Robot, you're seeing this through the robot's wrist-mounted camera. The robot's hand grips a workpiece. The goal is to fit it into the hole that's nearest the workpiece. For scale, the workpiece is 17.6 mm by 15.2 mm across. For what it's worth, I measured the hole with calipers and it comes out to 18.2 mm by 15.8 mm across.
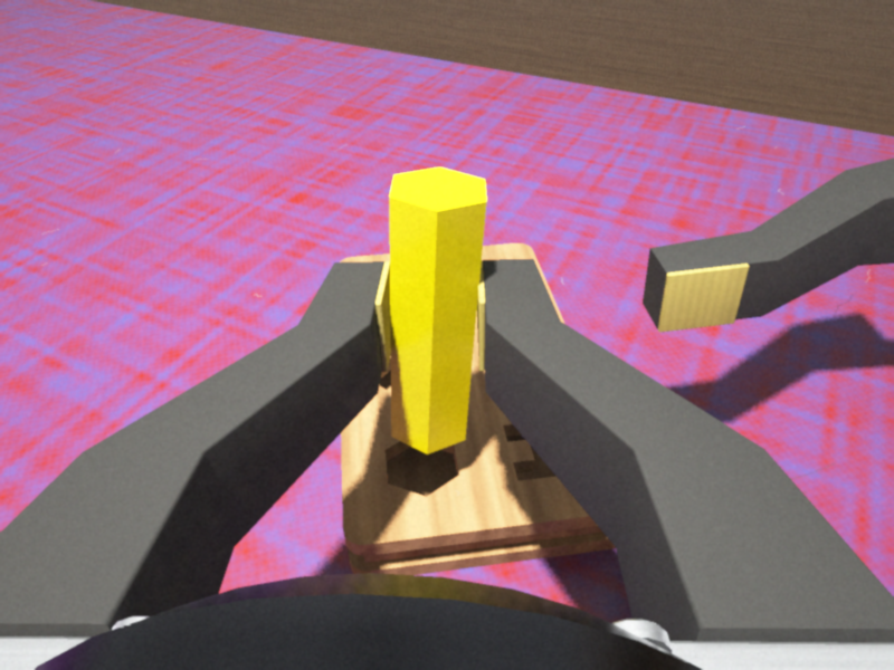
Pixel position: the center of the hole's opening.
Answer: (421, 462)

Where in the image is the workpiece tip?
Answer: (429, 423)

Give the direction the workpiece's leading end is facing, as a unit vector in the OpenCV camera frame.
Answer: [-0.04, 0.81, 0.59]

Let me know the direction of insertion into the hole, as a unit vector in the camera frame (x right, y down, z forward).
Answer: [0.01, 0.75, 0.66]

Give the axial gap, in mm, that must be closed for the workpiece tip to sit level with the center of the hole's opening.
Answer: 11.9 mm

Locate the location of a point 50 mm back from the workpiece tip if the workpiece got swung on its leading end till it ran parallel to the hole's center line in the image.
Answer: (421, 217)

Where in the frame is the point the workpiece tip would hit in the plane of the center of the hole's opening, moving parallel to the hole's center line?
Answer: (430, 457)

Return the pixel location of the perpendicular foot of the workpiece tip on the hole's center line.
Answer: (419, 427)

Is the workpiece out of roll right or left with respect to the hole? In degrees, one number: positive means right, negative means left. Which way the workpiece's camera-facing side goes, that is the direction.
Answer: -9

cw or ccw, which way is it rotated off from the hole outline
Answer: cw

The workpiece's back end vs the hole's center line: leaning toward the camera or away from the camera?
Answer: away

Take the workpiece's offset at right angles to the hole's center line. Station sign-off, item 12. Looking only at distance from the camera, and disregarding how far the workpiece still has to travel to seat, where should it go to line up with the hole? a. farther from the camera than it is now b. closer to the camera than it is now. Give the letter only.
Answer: b
